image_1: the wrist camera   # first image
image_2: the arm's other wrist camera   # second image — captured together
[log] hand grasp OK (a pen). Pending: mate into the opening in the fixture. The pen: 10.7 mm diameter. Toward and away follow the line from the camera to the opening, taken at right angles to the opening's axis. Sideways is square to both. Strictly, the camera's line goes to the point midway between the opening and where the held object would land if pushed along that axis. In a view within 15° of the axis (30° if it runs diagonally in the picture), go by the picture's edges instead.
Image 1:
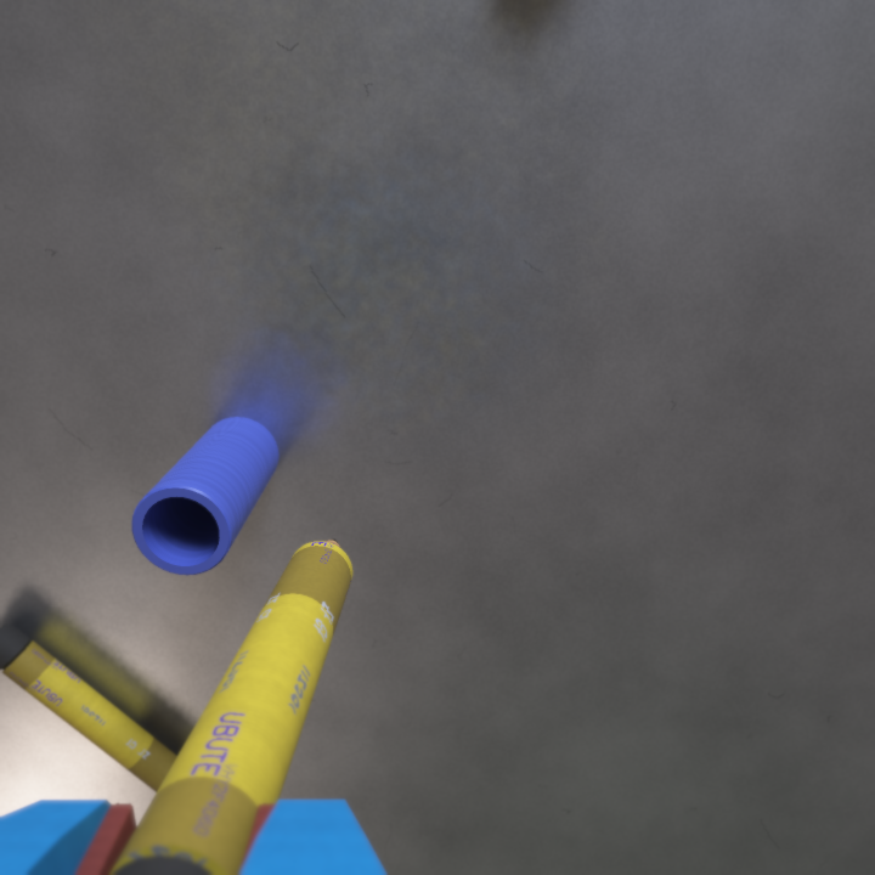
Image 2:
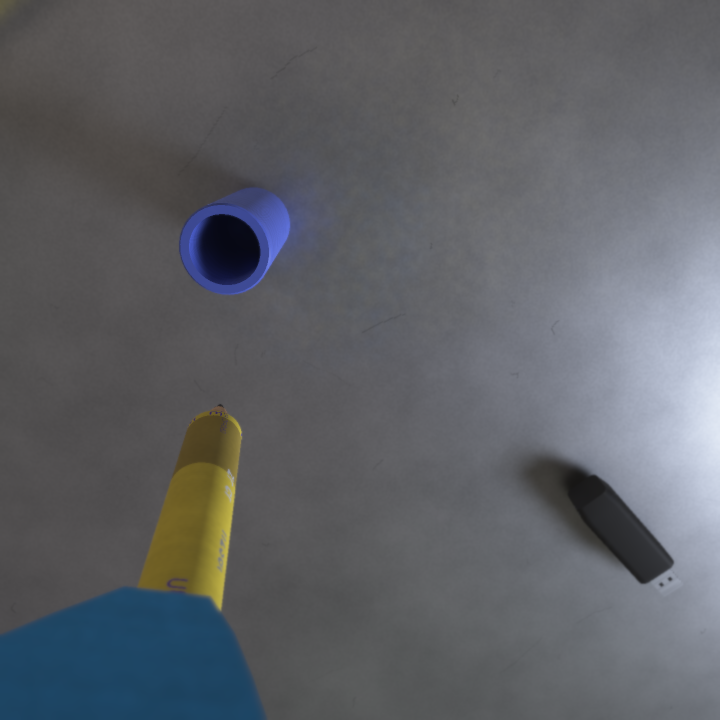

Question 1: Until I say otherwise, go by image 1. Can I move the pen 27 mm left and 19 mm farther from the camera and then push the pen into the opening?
No. Swing the pen's rear end 4.1° right and 4.9° farther from the camera, pivoting on its leading end. Then make that move, and push it straight in.
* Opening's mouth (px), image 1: [181, 532]
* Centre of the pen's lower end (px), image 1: [334, 541]
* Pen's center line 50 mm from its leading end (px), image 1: [265, 694]
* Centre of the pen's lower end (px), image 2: [220, 406]
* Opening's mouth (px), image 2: [224, 250]
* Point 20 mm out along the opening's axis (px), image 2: [203, 268]
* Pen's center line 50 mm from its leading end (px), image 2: [188, 552]
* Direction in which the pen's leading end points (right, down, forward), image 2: [-0.13, -0.34, 0.93]
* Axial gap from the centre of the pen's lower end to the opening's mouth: 10 mm
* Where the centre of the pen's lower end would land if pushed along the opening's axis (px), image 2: [229, 387]
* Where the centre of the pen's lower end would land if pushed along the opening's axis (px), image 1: [341, 517]

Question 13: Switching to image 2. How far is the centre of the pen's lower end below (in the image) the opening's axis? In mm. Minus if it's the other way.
32
